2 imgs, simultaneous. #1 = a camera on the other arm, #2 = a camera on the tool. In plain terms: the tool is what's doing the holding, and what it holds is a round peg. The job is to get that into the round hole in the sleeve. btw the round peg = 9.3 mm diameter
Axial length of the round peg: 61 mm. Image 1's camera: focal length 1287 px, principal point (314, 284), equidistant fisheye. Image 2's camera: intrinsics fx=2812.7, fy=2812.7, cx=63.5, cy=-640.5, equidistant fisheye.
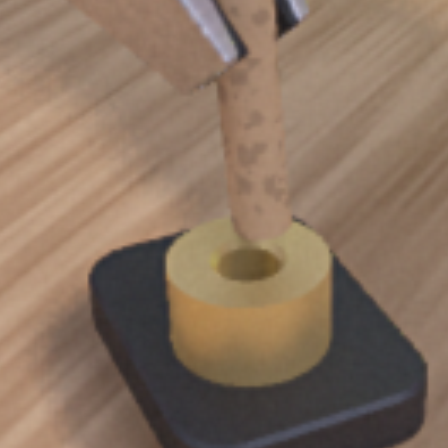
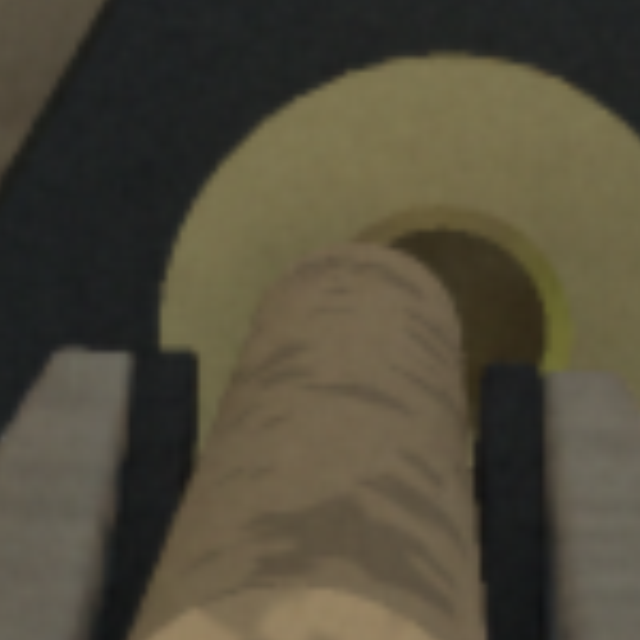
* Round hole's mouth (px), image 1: (248, 259)
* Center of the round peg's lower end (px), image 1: (261, 224)
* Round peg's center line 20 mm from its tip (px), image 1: (250, 108)
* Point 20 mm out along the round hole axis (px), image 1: (244, 145)
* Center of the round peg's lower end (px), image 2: (355, 345)
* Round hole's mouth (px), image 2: (439, 336)
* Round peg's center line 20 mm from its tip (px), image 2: (342, 433)
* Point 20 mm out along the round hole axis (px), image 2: (427, 394)
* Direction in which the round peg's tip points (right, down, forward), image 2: [0.12, 0.18, 0.98]
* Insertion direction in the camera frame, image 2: [0.15, 0.23, 0.96]
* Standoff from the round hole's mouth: 0.0046 m
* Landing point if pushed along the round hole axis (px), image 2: (360, 333)
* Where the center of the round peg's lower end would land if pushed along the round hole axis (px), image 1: (262, 248)
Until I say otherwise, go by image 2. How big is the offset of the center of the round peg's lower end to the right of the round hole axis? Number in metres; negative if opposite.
-0.0036
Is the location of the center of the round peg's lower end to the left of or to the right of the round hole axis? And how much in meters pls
Left, 0.0036 m
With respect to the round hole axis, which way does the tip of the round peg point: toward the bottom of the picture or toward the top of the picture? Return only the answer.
Up
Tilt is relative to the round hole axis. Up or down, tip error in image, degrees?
Up 3°
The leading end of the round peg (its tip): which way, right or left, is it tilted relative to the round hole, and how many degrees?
Left, 2°
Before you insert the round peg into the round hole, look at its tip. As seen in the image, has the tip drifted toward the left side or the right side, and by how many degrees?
The left side, 2 degrees
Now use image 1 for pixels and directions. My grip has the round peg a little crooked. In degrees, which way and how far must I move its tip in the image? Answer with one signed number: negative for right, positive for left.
3°
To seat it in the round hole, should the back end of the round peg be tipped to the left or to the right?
right
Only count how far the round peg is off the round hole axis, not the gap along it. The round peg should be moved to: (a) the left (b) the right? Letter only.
a
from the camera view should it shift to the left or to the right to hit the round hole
to the left
